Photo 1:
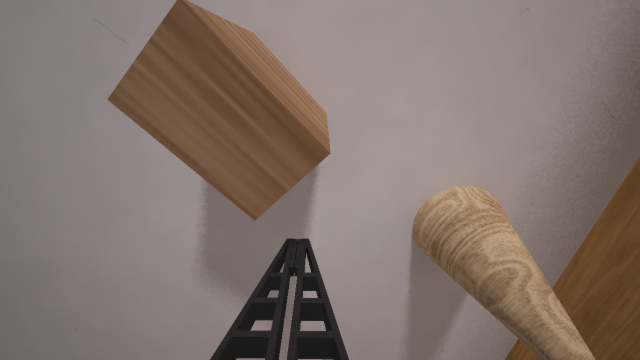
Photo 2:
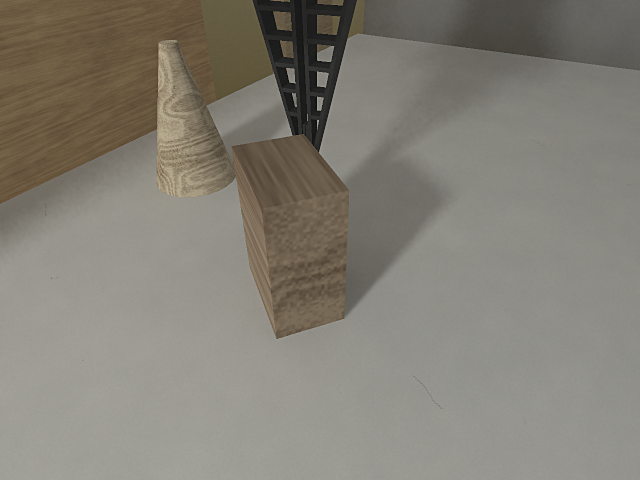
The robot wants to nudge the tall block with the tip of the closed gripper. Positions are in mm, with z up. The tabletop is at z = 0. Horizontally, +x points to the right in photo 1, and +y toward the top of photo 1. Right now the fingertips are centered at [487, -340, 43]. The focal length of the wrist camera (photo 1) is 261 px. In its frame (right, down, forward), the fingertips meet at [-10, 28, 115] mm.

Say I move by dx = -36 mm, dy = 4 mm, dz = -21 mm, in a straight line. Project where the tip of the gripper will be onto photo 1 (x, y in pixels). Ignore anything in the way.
[230, 211]

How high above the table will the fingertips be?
22 mm

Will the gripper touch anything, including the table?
No.

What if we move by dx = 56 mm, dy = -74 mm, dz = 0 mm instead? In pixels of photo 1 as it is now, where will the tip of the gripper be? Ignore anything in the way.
[403, 353]
